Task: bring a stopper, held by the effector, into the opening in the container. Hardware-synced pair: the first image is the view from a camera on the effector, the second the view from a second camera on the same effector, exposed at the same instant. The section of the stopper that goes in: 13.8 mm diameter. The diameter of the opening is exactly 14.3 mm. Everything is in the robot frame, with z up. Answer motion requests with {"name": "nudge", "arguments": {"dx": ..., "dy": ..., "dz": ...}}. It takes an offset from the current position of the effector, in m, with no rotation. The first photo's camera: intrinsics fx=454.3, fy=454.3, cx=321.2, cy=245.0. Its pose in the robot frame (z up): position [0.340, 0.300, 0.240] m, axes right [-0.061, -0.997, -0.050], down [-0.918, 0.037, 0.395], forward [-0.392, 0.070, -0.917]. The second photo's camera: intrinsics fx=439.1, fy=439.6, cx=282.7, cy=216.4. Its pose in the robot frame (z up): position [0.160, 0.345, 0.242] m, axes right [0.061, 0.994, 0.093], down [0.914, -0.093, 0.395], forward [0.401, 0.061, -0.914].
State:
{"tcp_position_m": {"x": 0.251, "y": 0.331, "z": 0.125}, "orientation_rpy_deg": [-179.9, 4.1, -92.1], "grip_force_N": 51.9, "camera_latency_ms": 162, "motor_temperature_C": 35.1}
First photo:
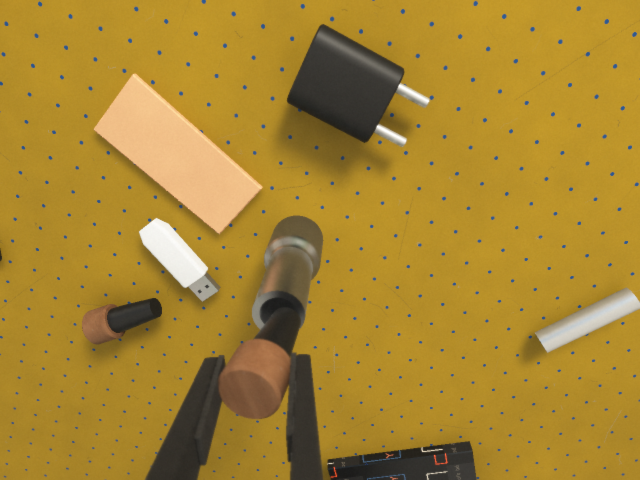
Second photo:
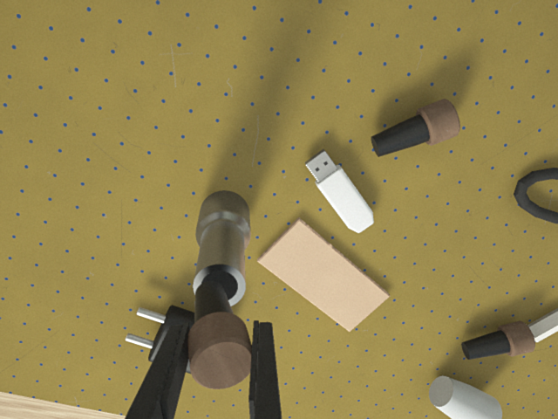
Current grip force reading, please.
51.9 N

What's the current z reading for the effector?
0.125
